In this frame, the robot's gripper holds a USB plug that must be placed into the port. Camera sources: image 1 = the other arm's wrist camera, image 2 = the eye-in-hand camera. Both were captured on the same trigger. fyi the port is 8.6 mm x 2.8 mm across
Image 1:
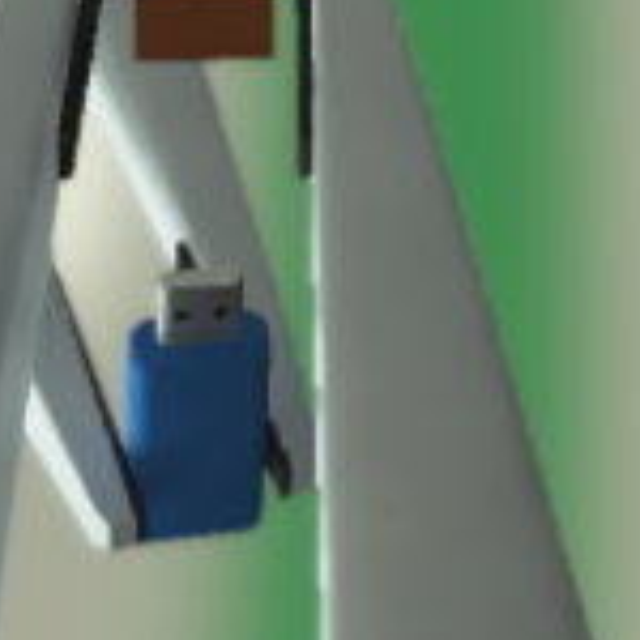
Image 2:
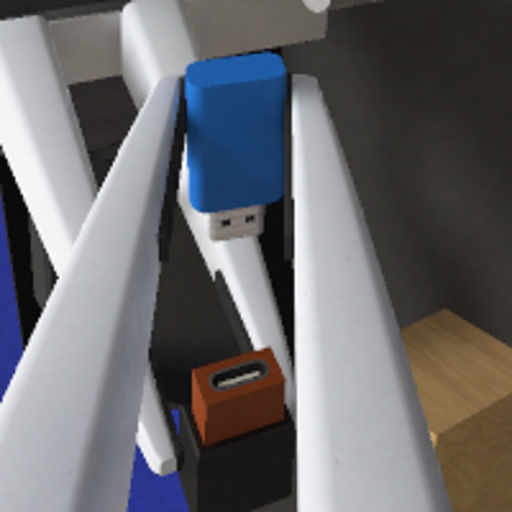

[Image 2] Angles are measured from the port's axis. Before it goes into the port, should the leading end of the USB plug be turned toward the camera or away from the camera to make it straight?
away
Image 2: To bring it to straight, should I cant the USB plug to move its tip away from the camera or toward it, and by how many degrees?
Tip away from the camera, 1.7°
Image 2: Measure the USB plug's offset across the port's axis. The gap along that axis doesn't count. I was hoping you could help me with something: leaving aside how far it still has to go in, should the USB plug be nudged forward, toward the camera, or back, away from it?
forward
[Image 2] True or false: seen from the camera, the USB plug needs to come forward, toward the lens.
True
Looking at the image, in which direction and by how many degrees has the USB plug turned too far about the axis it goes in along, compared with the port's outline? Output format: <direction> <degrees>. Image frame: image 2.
clockwise 8.0
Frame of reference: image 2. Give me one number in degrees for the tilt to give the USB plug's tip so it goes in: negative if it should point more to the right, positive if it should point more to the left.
+2.2°
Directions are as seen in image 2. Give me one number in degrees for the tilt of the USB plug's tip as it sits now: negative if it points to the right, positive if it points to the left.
-2.2°
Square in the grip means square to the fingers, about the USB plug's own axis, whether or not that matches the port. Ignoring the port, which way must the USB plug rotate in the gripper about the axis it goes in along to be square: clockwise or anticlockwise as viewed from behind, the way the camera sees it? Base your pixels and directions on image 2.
clockwise
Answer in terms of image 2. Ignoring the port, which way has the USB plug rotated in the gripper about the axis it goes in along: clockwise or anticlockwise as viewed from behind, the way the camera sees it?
anticlockwise
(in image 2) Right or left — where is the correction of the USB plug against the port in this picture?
Right
